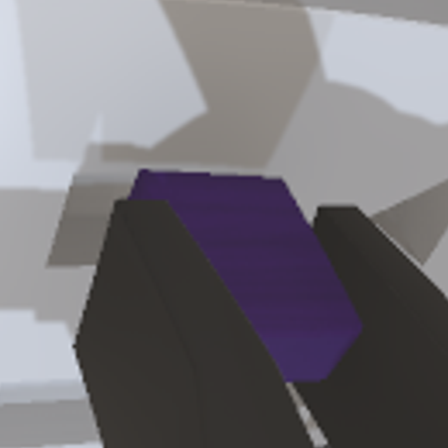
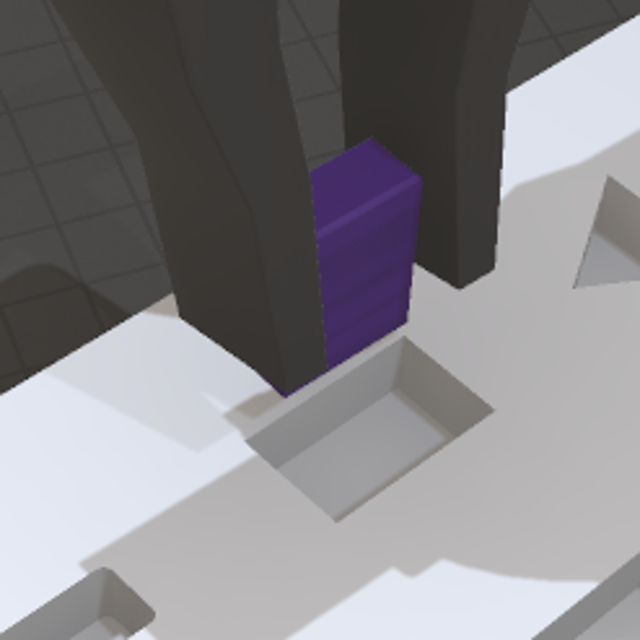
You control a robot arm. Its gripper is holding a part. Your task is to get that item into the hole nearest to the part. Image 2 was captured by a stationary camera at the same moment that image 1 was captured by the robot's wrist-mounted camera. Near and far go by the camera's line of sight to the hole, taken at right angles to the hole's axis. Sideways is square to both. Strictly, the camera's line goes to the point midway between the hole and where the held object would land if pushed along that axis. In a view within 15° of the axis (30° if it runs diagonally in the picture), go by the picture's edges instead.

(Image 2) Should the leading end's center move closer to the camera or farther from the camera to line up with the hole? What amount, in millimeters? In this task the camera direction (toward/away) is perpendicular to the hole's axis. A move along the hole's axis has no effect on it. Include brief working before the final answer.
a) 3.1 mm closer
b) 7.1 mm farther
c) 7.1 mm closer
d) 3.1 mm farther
Image 2: leading end at (323,342), hole at (371,425)
Image 1: leading end at (199,198), hole at (155,221)
Let g be the gap along the axis, d the offset away from image 2's camera, and s the offset to the right in image 2
s ≈ -7.1 mm
In image 2 it looks 9.4 mm out along the axis: 0.67 g + 0.75 d + 0.02 s = 9.4
In image 1 it looks 6.2 mm across the axis (right is positive): 0.99 d + 0.12 s = 6.2
Solving: g = 6.3 mm, d = 7.1 mm
Final answer: c
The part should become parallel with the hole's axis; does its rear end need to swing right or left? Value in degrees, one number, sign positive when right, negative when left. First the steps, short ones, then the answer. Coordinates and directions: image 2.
Leading end at (323,342)
20 mm back along its center line: (329,220)
If it were straight, that would be at (334,219)
The difference has a component of 4.0 px left
At about 8.68 px/mm, that's 4.0 / 8.68 = 0.5 mm
Its rear end leans asin(0.5 / 20) = 1° that way, so its leading end points right
Final answer: 1
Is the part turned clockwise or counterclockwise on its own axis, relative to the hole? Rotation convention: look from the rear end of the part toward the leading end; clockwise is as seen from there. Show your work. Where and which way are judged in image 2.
Across its leading end, its midline runs from (264,378) to (380,307)
Matched to the hole, that would run from (267,380) to (377,306)
So it's rolled about 2° clockwise
Final answer: clockwise
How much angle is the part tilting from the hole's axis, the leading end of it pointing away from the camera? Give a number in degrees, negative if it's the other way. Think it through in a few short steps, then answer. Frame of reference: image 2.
If it were straight, the part would be seen about 44° from end-on
It's seen about 43° from end-on
Its rear end leans 44 - 43 = 1° closer to the camera, so its leading end points farther from the camera
Final answer: 1
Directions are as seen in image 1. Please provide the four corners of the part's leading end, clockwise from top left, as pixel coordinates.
(140,170), (274,178), (251,223), (121,218)
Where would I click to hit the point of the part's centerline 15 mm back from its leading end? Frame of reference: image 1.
(244,292)
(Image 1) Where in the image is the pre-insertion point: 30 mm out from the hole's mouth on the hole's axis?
(233,411)
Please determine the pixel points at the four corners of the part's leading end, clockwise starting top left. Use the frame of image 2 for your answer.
(244,359), (360,290), (400,325), (285,396)
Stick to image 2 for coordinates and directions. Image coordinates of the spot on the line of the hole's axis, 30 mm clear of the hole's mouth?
(394,245)
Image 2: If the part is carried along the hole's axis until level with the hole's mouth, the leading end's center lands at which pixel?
(320,377)
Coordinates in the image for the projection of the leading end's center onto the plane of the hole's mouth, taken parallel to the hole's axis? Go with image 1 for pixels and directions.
(181,163)
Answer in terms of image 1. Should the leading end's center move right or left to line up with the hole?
left
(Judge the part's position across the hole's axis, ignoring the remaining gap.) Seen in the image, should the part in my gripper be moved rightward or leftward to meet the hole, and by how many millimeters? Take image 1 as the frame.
Leftward, 6.5 mm
